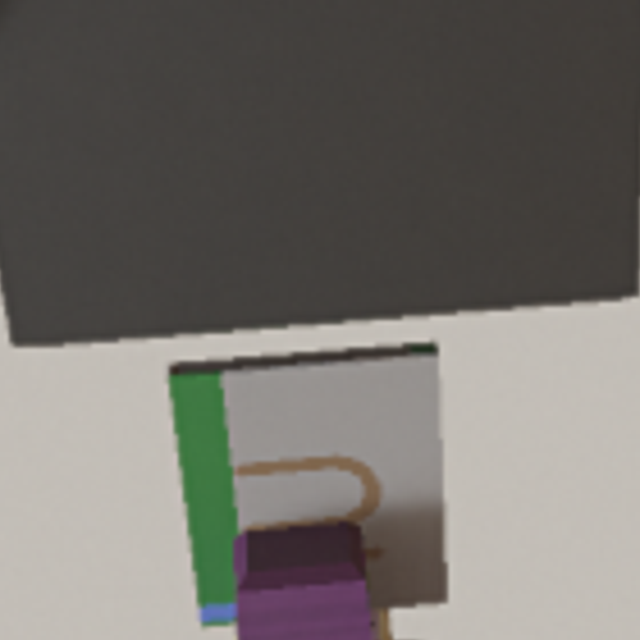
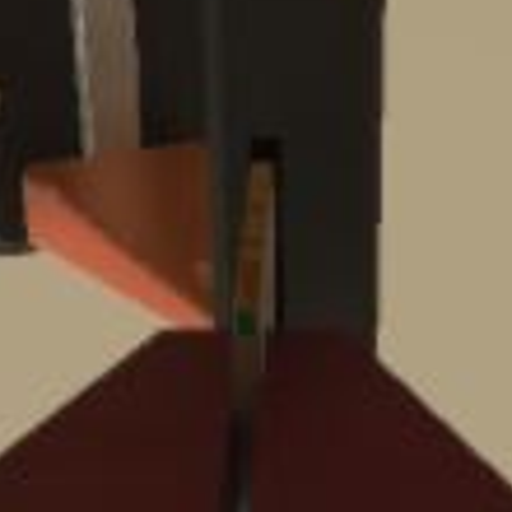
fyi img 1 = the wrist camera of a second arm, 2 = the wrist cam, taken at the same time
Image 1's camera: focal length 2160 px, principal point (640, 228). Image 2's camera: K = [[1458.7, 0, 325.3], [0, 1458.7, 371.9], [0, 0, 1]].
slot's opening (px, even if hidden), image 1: (292, 296)
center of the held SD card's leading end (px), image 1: (303, 357)
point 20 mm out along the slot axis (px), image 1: (307, 466)
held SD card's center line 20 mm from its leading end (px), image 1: (317, 520)
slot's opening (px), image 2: (267, 250)
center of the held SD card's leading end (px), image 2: (264, 273)
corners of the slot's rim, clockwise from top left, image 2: (249, 137), (281, 138), (284, 354), (254, 353)
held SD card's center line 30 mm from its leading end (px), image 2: (250, 422)
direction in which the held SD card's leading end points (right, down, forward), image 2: [0.00, -0.48, 0.88]
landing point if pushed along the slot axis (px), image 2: (267, 245)
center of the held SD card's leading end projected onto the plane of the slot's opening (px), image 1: (298, 295)
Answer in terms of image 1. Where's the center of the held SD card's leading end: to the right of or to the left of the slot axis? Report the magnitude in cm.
right, 0.1 cm
